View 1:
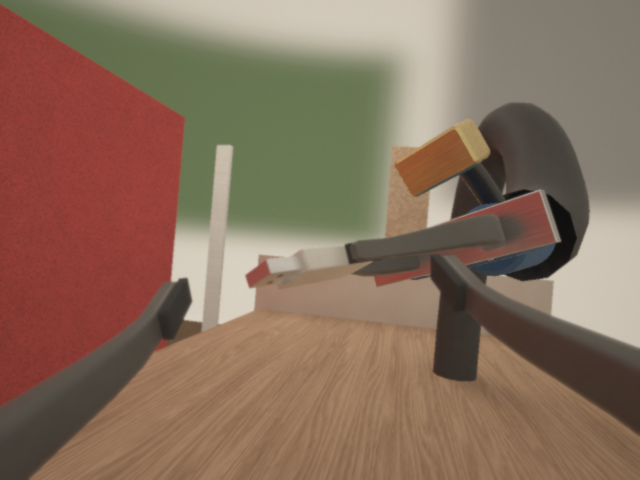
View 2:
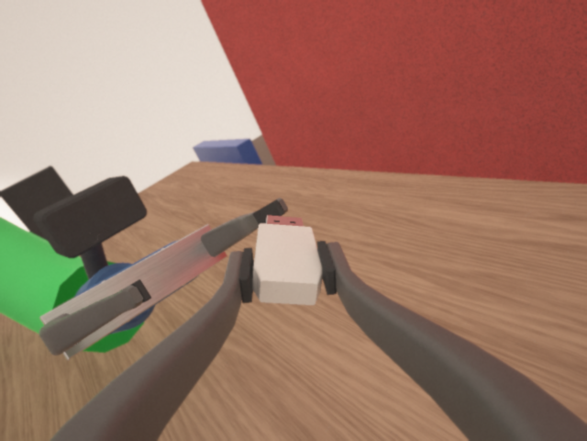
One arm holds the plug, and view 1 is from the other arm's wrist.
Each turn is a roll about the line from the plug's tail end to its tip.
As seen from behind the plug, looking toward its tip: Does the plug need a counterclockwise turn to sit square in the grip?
yes

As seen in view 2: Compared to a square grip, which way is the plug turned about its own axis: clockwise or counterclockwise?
clockwise
